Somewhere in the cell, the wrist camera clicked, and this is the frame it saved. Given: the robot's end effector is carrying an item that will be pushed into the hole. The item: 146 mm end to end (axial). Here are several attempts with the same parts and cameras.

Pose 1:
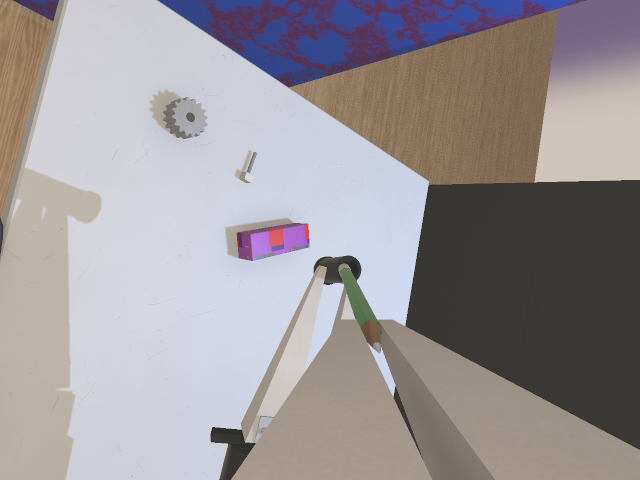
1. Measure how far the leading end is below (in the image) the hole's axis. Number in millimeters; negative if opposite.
0

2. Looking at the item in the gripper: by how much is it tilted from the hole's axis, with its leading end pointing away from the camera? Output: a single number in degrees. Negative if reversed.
21
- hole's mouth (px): (349, 269)
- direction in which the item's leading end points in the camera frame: [0.00, -0.08, 1.00]

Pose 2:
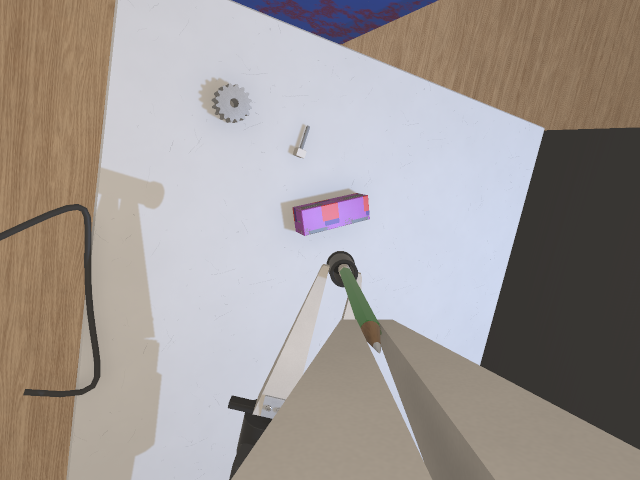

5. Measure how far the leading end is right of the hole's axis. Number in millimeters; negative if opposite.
0

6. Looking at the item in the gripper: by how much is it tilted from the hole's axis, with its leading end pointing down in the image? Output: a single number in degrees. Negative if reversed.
0
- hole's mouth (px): (344, 273)
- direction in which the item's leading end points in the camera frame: [0.00, -0.07, 1.00]

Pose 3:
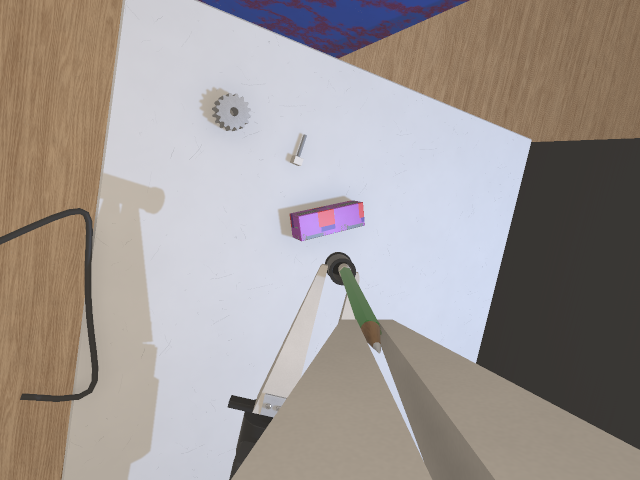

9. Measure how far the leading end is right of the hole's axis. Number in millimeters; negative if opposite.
0

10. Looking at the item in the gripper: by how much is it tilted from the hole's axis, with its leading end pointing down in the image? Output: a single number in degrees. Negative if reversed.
-2
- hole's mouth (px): (342, 271)
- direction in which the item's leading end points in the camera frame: [0.00, -0.08, 1.00]

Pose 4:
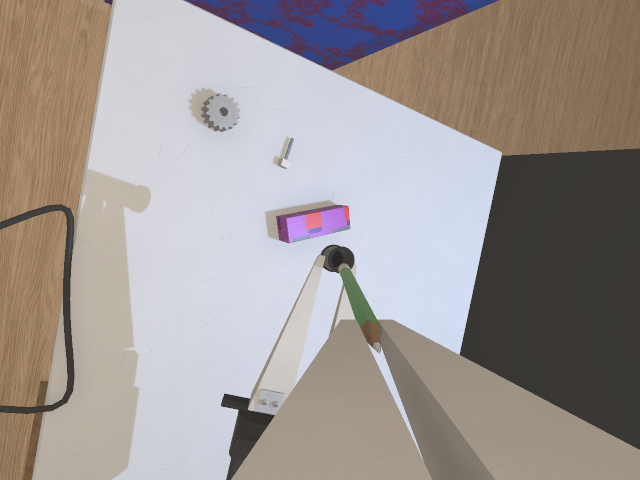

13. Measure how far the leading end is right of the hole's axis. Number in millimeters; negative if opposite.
0

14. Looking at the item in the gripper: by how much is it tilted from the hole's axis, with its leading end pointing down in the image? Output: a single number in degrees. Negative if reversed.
-5
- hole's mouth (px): (341, 260)
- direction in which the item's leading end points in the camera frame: [0.00, -0.08, 1.00]

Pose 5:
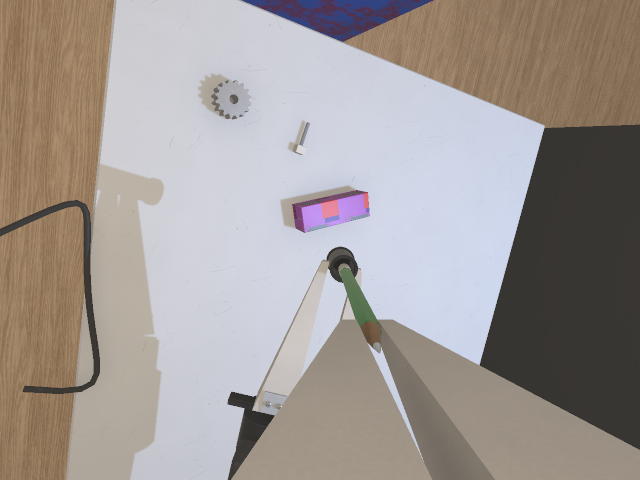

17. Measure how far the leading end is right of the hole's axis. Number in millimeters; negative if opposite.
0

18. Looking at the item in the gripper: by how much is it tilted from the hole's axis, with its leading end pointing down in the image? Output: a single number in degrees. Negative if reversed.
0
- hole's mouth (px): (343, 268)
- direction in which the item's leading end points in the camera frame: [0.00, -0.08, 1.00]

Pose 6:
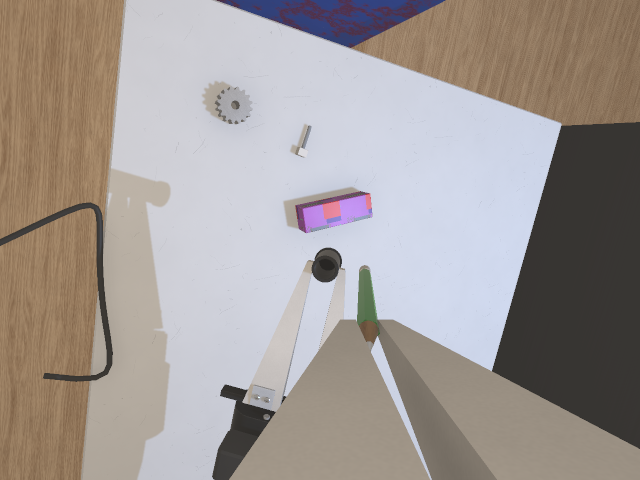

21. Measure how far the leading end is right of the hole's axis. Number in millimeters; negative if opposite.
26

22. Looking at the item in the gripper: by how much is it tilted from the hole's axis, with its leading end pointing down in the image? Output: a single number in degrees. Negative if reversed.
1
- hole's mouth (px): (325, 269)
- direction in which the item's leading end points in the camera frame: [0.11, -0.07, 0.99]
